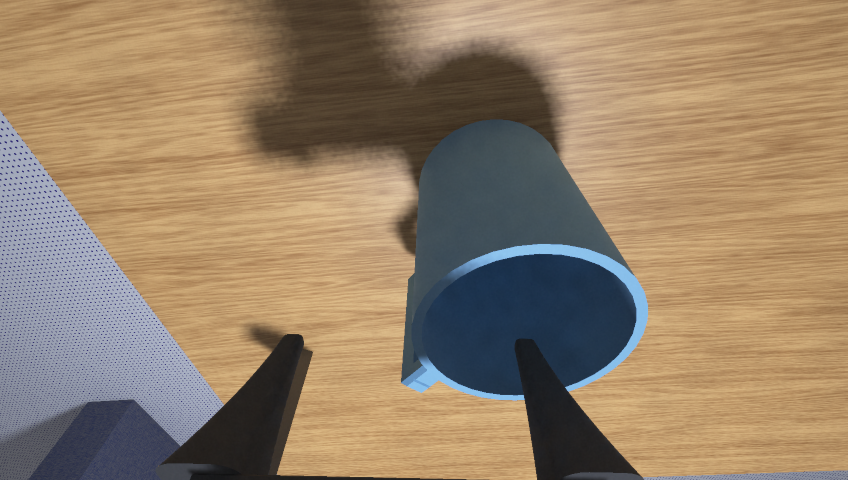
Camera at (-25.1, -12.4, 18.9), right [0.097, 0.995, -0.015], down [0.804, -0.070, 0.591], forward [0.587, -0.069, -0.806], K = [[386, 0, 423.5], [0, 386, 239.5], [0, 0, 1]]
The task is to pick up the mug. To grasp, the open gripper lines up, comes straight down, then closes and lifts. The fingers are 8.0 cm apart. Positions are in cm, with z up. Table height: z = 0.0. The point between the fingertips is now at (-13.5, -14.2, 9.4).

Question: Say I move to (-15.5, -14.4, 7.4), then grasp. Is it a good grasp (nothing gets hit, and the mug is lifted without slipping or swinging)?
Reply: Yes.

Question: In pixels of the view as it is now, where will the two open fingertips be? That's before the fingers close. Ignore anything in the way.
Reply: (297, 264) and (502, 268)

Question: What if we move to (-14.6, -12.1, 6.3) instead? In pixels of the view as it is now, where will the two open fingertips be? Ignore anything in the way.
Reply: (364, 259) and (554, 262)

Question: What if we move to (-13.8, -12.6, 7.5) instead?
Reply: (351, 294) and (546, 298)
